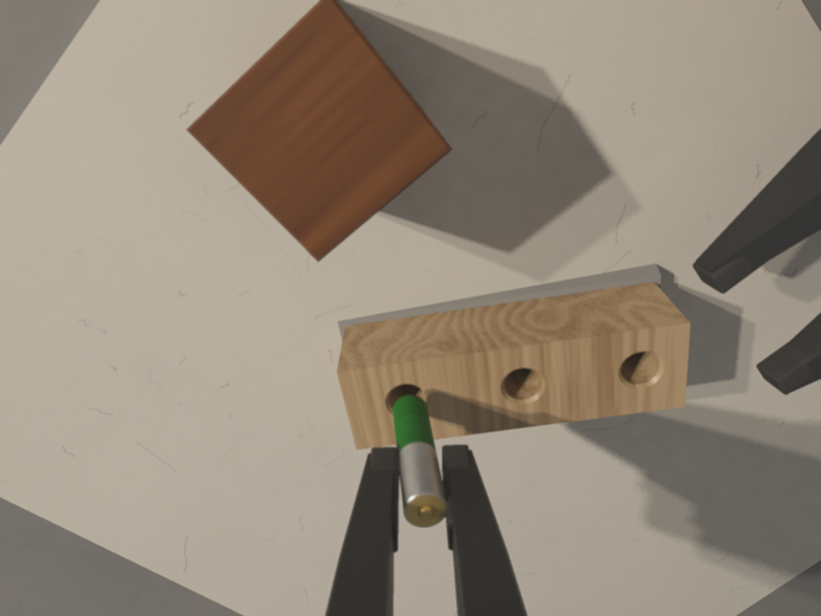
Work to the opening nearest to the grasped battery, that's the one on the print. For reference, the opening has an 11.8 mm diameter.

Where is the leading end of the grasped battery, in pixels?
(409, 409)

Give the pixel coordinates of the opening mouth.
(407, 401)

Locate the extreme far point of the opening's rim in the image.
(407, 417)

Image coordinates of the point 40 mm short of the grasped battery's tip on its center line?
(424, 499)

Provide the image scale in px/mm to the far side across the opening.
2.6

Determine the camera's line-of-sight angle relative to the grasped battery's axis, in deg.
33°

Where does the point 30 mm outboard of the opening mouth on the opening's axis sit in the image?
(408, 467)

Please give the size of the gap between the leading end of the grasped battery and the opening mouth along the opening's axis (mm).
7.6 mm

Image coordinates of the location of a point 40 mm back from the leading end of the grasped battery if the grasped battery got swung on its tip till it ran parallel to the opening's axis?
(411, 509)

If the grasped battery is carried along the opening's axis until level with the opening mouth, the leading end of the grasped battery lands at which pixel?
(409, 394)

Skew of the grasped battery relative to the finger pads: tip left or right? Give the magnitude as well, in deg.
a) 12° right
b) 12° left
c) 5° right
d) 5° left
d

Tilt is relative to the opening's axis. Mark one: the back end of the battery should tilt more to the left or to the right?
left

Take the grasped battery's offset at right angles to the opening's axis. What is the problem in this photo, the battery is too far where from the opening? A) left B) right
B

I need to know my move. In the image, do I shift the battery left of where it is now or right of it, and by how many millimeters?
Left of it, 0.7 mm

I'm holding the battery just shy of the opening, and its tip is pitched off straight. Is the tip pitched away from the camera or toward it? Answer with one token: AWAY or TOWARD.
AWAY

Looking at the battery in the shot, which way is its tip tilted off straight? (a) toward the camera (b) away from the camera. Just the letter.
b

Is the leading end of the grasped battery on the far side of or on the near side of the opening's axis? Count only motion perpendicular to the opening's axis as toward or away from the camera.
Near side
